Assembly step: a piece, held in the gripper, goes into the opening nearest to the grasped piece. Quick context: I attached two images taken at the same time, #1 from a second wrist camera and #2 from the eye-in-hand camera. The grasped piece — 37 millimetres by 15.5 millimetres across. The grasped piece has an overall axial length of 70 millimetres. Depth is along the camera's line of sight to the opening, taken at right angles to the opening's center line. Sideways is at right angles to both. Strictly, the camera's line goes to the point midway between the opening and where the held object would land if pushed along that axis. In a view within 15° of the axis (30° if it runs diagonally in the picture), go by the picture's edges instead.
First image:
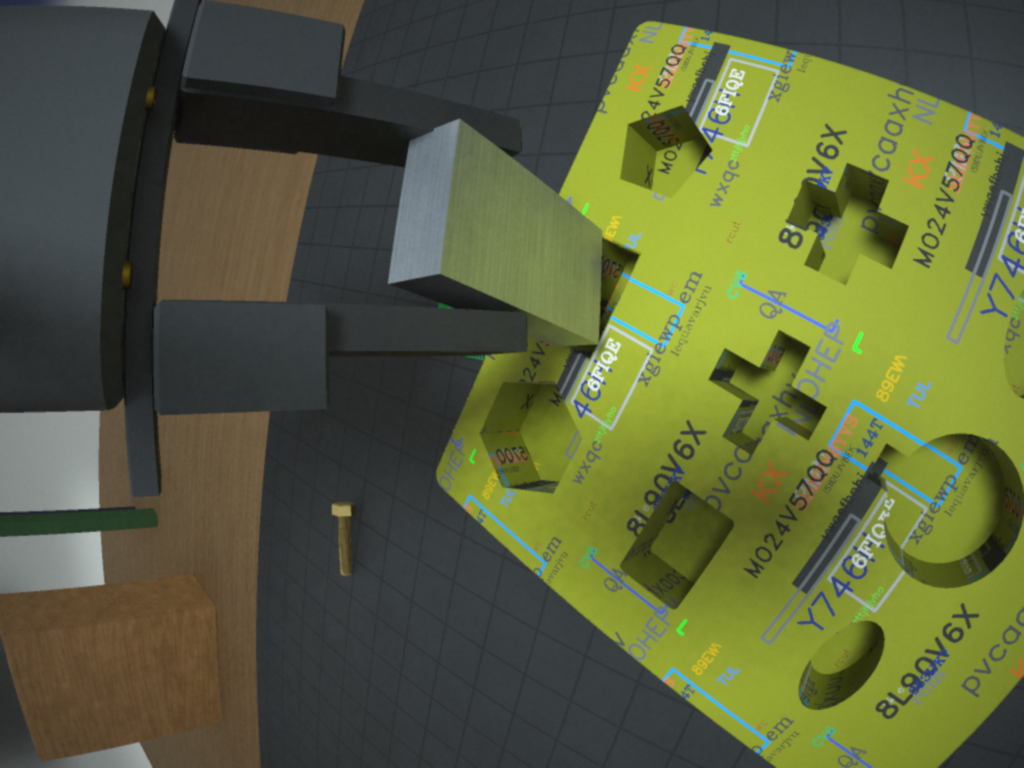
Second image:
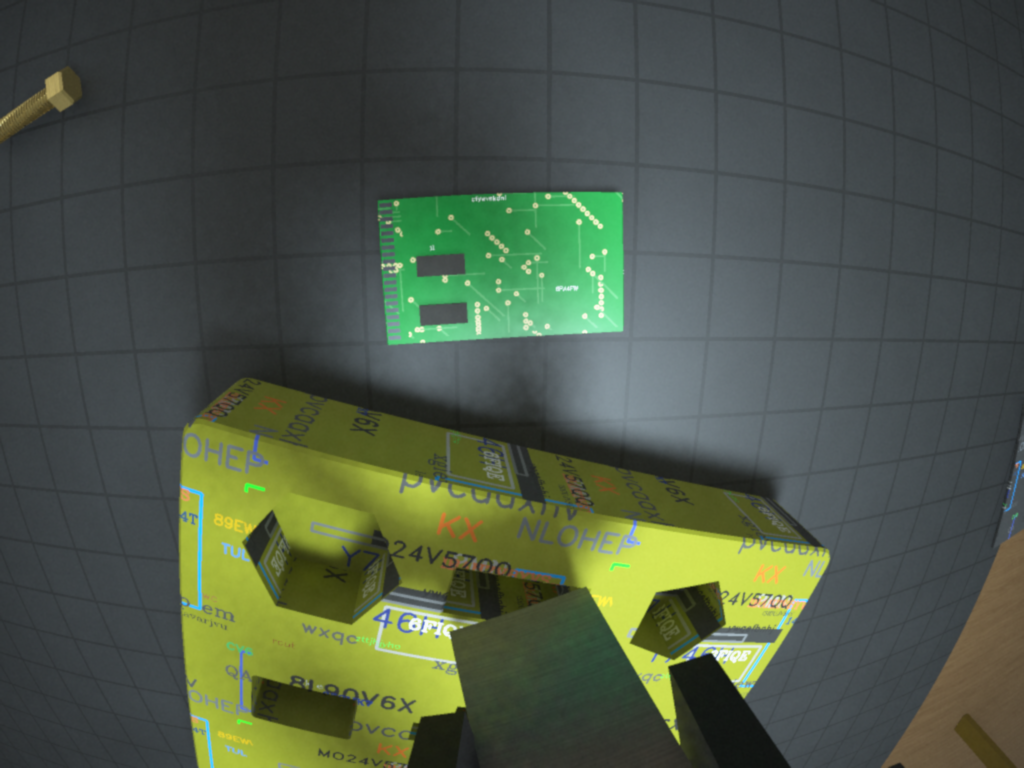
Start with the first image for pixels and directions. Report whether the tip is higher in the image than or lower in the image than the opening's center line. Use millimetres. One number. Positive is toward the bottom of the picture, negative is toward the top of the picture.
-1
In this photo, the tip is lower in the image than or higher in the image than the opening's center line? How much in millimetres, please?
Higher, 1 mm
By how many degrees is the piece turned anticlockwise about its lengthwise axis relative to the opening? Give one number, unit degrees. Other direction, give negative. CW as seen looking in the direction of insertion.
+30
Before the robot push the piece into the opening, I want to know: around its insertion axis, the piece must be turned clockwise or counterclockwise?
Clockwise
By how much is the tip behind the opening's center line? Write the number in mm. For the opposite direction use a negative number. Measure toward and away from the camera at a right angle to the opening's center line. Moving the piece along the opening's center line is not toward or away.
0
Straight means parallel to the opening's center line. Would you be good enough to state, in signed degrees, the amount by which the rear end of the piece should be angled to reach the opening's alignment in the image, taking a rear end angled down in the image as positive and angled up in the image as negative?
+7°
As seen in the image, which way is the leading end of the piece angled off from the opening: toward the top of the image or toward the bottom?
bottom
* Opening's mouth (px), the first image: (594, 296)
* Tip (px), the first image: (578, 287)
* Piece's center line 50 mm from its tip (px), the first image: (480, 230)
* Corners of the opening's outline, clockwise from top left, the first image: (599, 236), (639, 254), (588, 358), (552, 336)
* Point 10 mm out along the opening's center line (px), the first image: (579, 291)
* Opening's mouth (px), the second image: (515, 603)
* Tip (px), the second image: (524, 629)
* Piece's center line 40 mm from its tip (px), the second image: (571, 747)
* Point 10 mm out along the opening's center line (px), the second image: (520, 626)
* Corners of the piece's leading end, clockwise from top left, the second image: (449, 631), (586, 586), (594, 625), (465, 668)
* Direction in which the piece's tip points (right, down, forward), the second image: [-0.22, -0.27, 0.94]
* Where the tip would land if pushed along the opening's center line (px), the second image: (519, 603)
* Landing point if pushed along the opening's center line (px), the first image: (595, 293)
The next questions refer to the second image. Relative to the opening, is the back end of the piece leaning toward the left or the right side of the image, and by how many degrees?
Toward the right side, 7 degrees
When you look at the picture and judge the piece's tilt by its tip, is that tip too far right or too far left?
The tip is too far left.
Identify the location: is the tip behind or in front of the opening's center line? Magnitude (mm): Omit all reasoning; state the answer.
0 mm
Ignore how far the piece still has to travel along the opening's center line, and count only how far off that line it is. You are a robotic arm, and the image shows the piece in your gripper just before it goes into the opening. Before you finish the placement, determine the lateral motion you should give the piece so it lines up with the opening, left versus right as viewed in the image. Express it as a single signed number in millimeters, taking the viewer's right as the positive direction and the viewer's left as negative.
-1 mm
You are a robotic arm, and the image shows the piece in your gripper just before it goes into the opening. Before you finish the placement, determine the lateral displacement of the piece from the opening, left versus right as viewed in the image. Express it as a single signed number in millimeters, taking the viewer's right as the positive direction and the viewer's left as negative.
+1 mm
